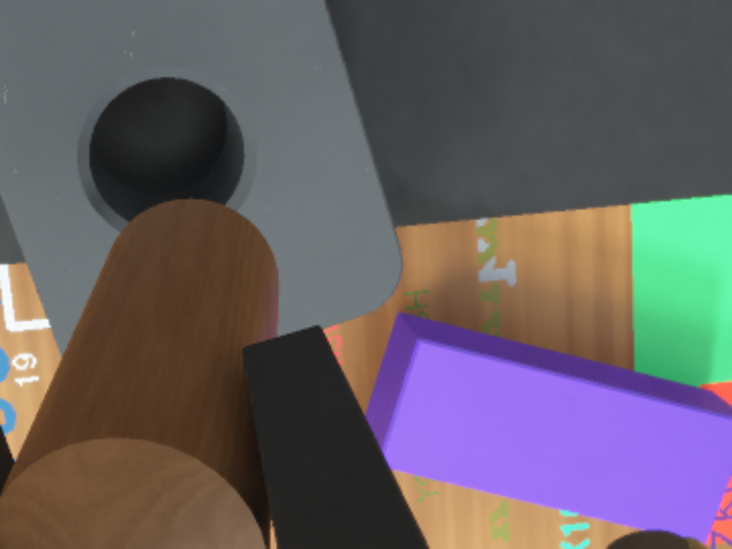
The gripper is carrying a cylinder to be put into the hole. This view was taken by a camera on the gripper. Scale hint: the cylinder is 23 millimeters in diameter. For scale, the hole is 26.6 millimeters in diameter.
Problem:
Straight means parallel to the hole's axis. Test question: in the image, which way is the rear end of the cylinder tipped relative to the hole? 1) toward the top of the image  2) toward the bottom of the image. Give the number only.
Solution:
2
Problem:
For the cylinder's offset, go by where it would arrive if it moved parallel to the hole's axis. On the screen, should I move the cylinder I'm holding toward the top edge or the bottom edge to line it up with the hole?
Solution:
top
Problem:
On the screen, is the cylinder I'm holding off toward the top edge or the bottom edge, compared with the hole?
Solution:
bottom
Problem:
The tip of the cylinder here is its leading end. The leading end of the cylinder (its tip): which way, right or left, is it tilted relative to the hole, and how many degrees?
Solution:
Right, 8°
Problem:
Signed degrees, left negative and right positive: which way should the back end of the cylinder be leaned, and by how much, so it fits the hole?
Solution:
+8°
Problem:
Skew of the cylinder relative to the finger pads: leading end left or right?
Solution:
right
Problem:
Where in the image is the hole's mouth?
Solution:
[167, 157]
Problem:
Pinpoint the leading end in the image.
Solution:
[191, 283]
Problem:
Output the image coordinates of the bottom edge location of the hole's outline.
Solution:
[167, 233]
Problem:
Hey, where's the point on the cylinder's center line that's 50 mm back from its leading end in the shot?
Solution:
[155, 437]
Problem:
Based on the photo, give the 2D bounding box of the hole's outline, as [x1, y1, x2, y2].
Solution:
[89, 78, 245, 233]
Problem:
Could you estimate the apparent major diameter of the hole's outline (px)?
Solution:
157 px
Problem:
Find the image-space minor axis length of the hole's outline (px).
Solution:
154 px
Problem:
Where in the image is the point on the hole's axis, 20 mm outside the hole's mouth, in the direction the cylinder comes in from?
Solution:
[173, 178]
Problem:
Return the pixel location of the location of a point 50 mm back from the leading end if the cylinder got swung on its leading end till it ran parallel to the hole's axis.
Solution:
[224, 412]
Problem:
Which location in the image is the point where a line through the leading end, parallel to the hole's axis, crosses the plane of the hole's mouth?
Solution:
[169, 199]
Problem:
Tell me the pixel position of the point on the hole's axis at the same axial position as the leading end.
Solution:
[189, 229]
